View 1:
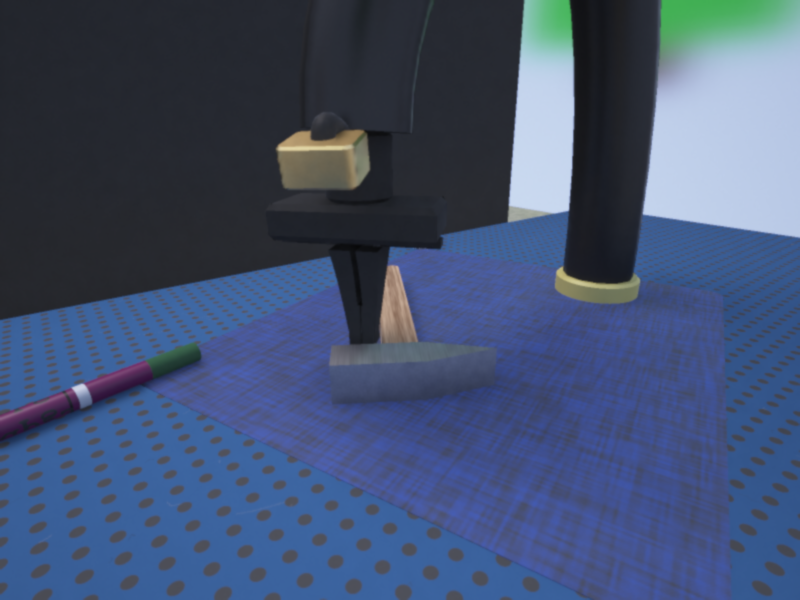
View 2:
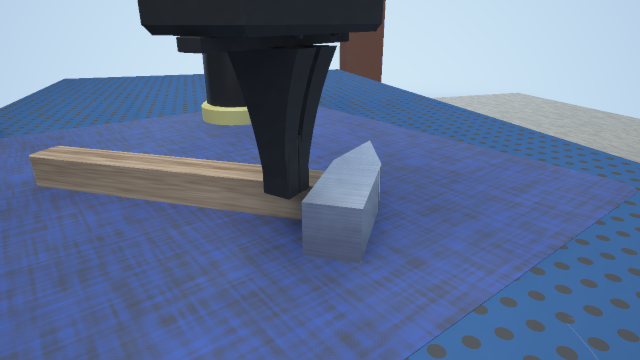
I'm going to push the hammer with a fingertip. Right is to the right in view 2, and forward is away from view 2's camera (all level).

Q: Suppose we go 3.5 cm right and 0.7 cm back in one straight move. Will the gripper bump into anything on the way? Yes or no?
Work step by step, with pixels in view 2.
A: Path of the gripper's tip: (286, 190) to (347, 195)
Height above the table: 2.5 cm to 2.5 cm
After 0.6 cm, a finger hits the hammer at (319, 179).
Answer: Yes
